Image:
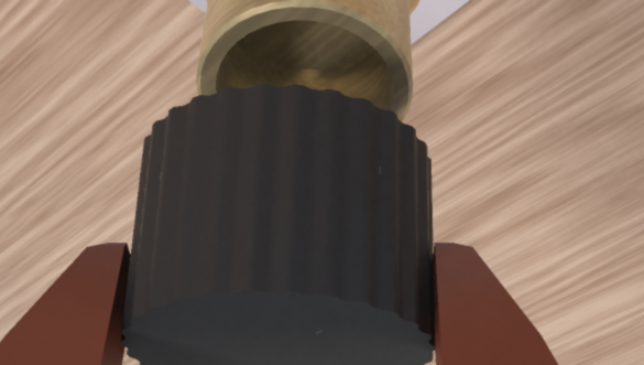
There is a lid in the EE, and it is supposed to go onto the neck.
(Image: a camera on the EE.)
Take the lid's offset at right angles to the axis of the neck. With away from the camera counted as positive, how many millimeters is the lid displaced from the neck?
1.8 mm

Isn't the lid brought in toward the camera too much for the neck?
No

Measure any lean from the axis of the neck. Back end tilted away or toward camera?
away

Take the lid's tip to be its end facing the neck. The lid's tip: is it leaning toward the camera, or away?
toward

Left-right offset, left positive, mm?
1.6 mm

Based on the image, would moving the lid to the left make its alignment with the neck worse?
Yes
